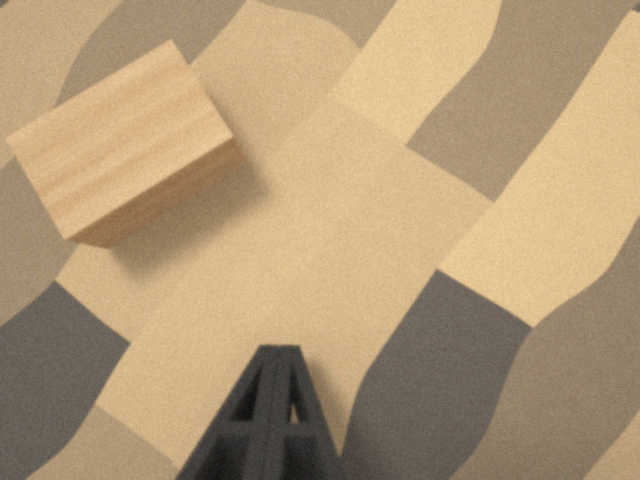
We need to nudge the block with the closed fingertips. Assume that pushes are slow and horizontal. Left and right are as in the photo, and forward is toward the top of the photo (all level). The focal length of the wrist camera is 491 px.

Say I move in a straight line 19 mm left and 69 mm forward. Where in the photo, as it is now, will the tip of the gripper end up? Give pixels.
(208, 88)

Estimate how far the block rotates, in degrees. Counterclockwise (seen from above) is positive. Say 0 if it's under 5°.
45

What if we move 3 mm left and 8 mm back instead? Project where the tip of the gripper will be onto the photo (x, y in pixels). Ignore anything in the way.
(266, 398)
